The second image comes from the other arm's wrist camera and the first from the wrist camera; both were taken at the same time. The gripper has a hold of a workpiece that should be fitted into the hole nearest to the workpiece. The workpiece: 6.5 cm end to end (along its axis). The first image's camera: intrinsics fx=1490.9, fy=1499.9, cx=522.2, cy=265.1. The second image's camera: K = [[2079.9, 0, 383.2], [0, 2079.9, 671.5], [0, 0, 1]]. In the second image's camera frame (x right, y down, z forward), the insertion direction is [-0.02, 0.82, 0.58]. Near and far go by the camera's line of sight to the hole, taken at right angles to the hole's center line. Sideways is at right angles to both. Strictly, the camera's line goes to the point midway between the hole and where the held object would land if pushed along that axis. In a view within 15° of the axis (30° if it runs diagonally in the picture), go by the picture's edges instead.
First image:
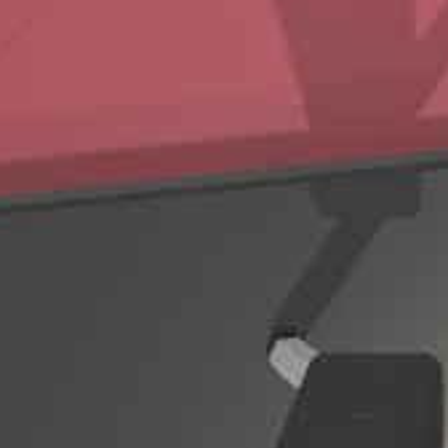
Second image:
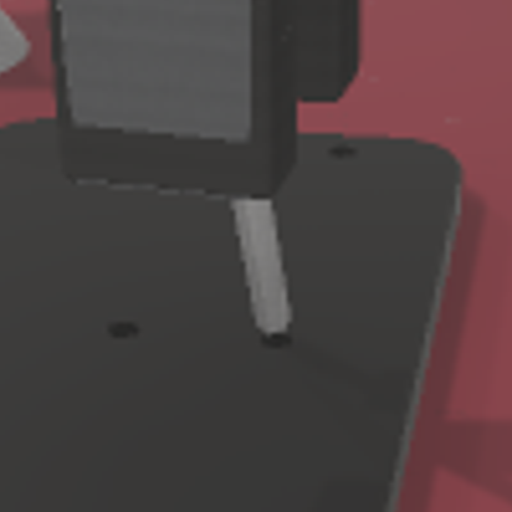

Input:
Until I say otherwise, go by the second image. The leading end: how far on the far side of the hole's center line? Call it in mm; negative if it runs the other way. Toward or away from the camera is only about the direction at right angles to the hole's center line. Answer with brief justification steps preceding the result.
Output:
The second image: leading end at (273, 321), hole at (275, 340)
The first image: leading end at (287, 354), hole at (284, 346)
Let g be the gap along the axis, d the offset away from the second image's camera, and s the offset to the right in the second image
s ≈ -0.2 mm
In the second image it looks 2.1 mm out along the axis: 0.9 g + 0.44 d = 2.1
In the first image it looks 0.6 mm across the axis (right is positive): -0.75 d - 0.66 s = 0.6
Solving: g = 2.6 mm, d = -0.6 mm
Final answer: -0.6
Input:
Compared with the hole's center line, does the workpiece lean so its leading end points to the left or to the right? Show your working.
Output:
Leading end at (273, 321)
10 mm back along its center line: (263, 266)
If it were straight, that would be at (272, 238)
The difference has a component of 9.0 px to the left
At about 9.12 px/mm, that's 9.0 / 9.12 = 1.0 mm
Its rear end leans asin(1.0 / 10) = 6° that way, so its leading end points to the right
Final answer: Right
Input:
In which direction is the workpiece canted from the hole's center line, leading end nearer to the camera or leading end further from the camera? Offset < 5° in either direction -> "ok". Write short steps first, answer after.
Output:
If it were straight, the workpiece would be seen about 64° from end-on
It's seen about 37° from end-on
Its rear end leans 64 - 37 = 27° nearer to the camera, so its leading end points further from the camera
Final answer: Further
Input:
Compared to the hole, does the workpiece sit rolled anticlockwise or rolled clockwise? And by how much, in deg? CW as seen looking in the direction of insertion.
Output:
6° clockwise
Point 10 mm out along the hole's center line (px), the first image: (268, 381)
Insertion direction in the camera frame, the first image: [0.00, -0.27, 0.96]
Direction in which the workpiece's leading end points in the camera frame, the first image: [-0.48, -0.21, 0.85]
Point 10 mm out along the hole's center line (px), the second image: (274, 258)
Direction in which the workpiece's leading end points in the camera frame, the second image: [0.06, 0.44, 0.89]
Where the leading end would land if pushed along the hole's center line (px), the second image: (274, 342)
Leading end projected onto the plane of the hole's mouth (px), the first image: (291, 345)
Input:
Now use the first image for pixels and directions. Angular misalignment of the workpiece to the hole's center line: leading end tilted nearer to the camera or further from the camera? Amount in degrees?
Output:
15° further
